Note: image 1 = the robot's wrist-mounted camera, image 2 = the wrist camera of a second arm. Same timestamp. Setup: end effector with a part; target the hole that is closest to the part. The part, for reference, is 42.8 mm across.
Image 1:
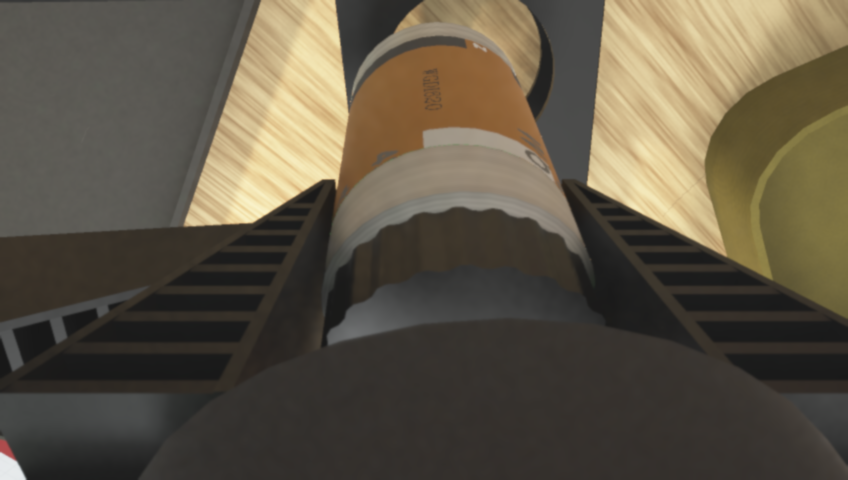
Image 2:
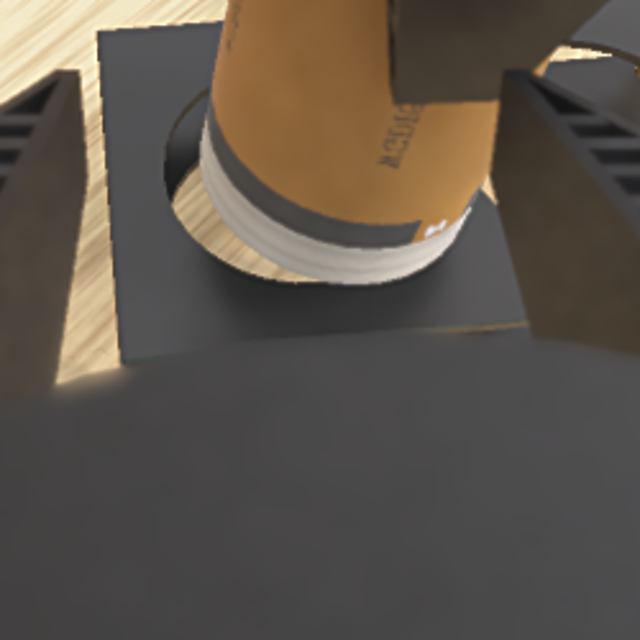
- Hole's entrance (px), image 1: (468, 78)
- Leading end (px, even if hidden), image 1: (435, 103)
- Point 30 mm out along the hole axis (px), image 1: (478, 115)
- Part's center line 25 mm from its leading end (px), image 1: (440, 152)
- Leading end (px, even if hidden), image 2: (332, 174)
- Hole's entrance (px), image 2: (298, 164)
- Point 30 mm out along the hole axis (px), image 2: (312, 46)
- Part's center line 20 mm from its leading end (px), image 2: (361, 92)
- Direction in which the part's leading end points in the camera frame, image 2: [-0.14, 0.61, 0.78]
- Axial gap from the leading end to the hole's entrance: 9 mm
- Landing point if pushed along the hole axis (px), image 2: (327, 207)
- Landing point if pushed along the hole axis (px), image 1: (434, 92)
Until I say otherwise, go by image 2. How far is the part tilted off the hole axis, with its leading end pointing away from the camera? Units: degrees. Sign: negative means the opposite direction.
-3
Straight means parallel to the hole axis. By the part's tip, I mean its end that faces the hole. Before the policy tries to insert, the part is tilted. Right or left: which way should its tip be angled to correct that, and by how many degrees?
Right, 6 degrees
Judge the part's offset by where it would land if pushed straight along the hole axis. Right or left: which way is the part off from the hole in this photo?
It's off to the right.
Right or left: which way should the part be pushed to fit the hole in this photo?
It should be pushed to the left.
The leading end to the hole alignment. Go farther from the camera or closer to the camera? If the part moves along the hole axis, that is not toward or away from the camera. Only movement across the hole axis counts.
Farther
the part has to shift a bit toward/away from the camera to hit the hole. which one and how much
away, 8 mm
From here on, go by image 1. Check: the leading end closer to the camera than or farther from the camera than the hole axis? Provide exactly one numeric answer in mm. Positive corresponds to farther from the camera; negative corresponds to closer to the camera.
+2
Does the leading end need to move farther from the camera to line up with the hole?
No
